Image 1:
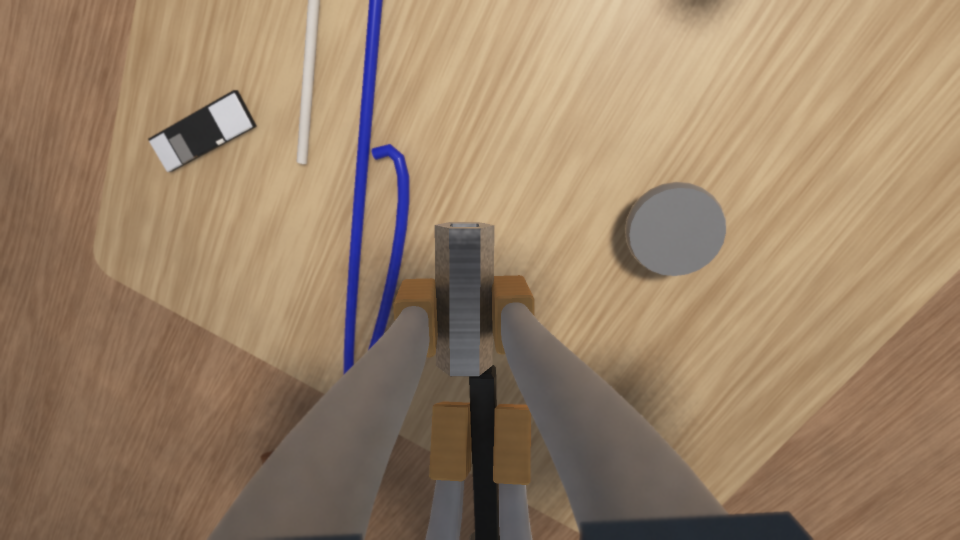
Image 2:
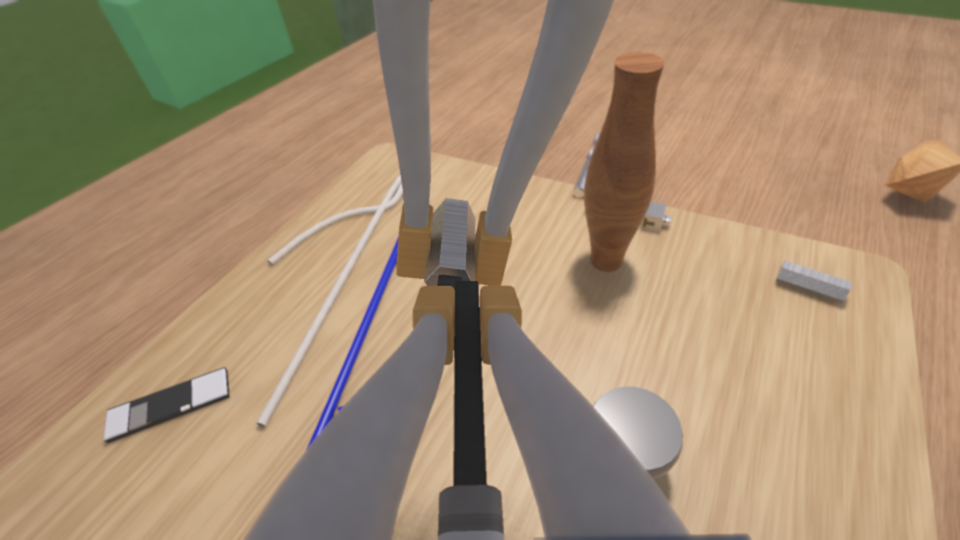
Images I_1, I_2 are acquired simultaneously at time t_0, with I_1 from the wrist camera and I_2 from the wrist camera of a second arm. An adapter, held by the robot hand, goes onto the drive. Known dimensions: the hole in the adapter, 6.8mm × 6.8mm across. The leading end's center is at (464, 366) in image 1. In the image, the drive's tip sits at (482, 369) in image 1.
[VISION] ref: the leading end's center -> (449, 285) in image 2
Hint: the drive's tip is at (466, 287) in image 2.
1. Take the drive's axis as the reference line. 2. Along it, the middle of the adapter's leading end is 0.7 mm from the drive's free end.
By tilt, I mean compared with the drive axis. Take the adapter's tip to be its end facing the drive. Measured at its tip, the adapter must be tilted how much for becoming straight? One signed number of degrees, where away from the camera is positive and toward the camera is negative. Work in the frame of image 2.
+5°
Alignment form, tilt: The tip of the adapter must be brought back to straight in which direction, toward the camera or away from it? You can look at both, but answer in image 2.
The tip must be brought back 5° away from the camera.
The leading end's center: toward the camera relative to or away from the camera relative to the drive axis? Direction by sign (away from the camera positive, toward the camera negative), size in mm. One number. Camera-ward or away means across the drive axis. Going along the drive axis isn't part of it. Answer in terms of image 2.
-0.1
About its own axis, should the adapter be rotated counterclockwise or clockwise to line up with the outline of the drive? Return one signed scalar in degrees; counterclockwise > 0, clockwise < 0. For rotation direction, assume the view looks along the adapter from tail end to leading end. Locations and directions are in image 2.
-8
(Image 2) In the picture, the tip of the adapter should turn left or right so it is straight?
right
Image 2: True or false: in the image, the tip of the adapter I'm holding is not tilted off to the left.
False
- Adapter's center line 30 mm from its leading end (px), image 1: (464, 248)
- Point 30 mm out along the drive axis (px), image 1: (479, 253)
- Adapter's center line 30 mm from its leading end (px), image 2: (453, 224)
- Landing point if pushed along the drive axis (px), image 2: (449, 287)
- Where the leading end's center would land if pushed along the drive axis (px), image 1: (464, 369)
